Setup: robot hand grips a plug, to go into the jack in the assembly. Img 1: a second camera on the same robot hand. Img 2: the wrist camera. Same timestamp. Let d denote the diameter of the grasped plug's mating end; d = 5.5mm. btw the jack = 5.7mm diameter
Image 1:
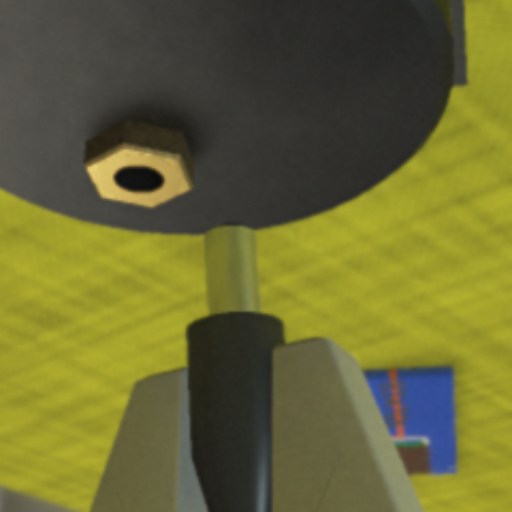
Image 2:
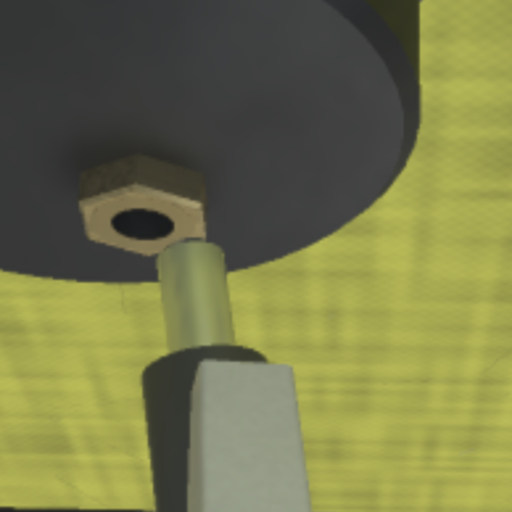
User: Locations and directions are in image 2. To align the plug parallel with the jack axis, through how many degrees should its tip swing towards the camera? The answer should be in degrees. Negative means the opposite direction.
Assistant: -1
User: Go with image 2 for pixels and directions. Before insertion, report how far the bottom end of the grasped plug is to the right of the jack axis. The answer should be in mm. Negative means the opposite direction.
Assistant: 4.1
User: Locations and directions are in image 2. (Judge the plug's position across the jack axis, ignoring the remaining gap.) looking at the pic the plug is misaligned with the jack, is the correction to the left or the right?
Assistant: to the left
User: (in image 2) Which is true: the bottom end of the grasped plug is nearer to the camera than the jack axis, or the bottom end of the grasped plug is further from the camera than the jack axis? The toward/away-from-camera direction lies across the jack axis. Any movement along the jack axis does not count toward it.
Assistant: Nearer
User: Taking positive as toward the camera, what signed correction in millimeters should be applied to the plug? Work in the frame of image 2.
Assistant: -9.6 mm
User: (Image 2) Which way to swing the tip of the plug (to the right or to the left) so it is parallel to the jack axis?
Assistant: Right
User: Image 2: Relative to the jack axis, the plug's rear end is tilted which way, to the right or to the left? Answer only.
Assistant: Right
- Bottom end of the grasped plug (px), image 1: (229, 228)
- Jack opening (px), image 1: (138, 179)
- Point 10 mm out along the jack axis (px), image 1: (133, 257)
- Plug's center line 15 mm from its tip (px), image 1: (237, 364)
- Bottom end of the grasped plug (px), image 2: (189, 248)
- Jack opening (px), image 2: (142, 224)
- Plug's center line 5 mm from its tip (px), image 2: (196, 303)
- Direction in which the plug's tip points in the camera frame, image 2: [-0.12, -0.90, 0.41]
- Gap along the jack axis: 7.3 mm
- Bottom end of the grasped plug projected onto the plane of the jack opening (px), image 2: (193, 171)
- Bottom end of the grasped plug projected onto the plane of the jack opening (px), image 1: (231, 170)
